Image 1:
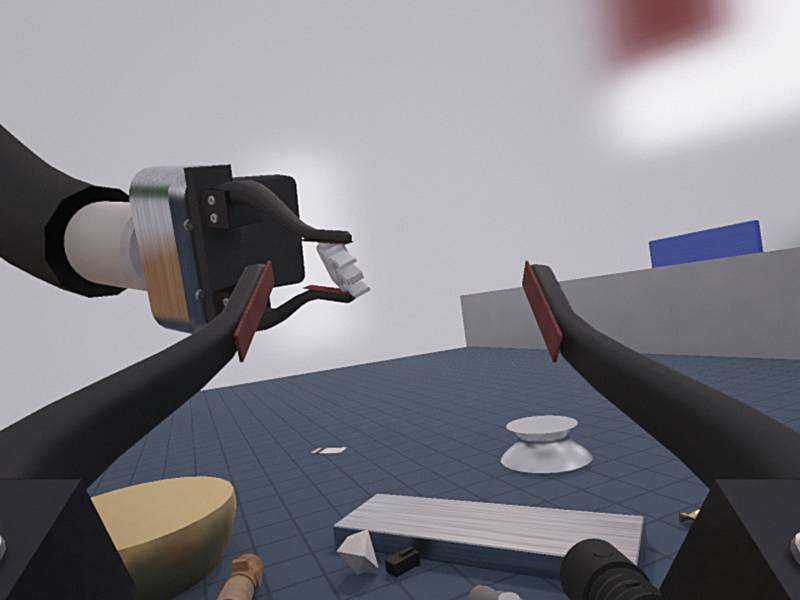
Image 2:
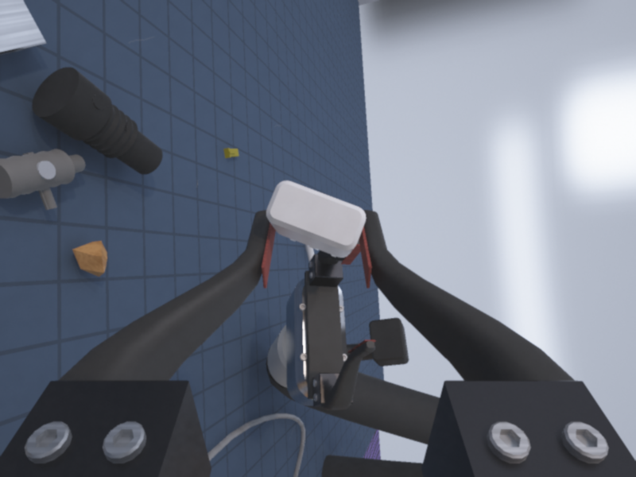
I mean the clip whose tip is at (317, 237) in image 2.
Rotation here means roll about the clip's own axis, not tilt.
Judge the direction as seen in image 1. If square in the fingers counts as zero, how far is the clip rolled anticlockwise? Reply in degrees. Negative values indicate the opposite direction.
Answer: 21
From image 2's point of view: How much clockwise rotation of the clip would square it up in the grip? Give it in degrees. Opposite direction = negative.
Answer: -21
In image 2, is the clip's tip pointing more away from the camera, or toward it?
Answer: Away
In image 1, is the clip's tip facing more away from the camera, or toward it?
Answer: Toward
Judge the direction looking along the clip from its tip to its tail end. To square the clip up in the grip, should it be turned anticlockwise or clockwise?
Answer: Clockwise
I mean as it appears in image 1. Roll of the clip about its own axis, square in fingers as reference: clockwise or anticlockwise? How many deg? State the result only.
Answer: 21° anticlockwise
